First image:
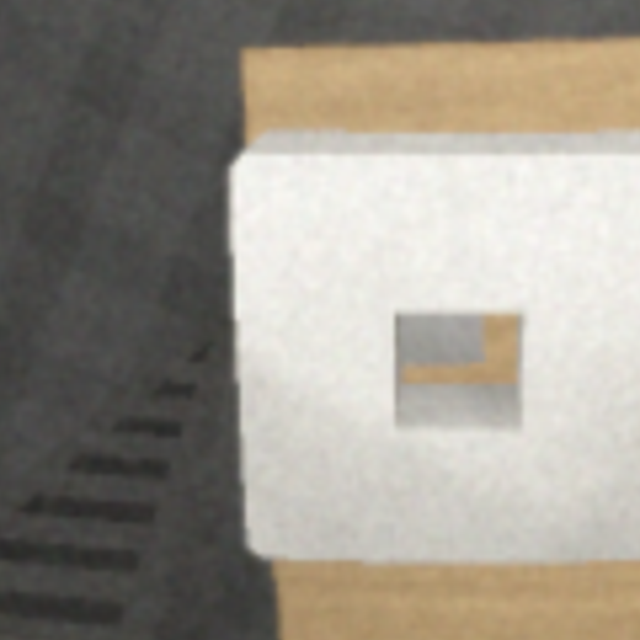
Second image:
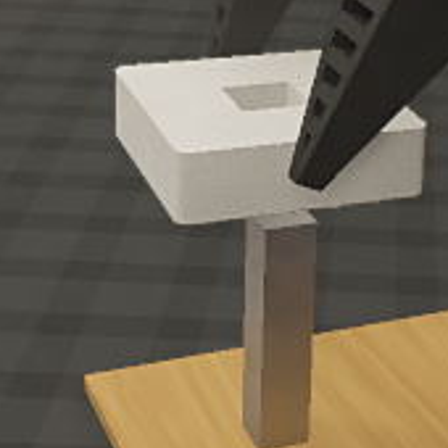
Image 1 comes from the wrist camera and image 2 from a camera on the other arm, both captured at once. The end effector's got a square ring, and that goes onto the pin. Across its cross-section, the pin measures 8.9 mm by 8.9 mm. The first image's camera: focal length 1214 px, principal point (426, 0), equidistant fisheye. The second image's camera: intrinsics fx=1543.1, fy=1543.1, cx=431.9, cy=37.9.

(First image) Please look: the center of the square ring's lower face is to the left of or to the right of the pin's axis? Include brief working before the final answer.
Leading end at (459, 329), pin at (441, 325)
Gap along the axis ≈ 8.8 mm
Pushed straight on, it lands at (459, 302)
Its miss has a component of 17.3 px right
Scale that way ≈ 9.45 px/mm
Offset = 17.3 / 9.45 = 1.8 mm
Answer: Right
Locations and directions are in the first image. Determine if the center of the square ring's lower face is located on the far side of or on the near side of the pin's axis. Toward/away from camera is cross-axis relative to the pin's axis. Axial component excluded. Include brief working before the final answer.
The first image: leading end at (459, 329), pin at (441, 325)
The second image: leading end at (264, 162), pin at (281, 215)
Let g be the gap along the axis, d the offset away from the first image's camera, and s the offset to the right in the first image
s ≈ 1.8 mm
In the first image it looks 0.3 mm out along the axis: 0.33 g + 0.94 d - 0.02 s = 0.3
In the second image it looks 8.4 mm out along the axis: 0.91 g + 0.13 d + 0.39 s = 8.4
Solving: g = 8.9 mm, d = -2.8 mm
Answer: Near side
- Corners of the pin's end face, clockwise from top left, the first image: (398, 286), (482, 285), (484, 363), (400, 365)
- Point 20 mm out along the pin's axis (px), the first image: (437, 397)
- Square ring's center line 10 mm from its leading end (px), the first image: (459, 366)
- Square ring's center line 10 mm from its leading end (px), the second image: (265, 105)
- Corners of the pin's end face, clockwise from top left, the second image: (246, 208), (297, 201), (317, 222), (265, 229)
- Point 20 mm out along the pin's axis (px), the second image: (285, 100)
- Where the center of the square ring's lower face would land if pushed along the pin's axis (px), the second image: (262, 212)
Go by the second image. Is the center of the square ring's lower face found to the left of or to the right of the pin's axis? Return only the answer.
Left
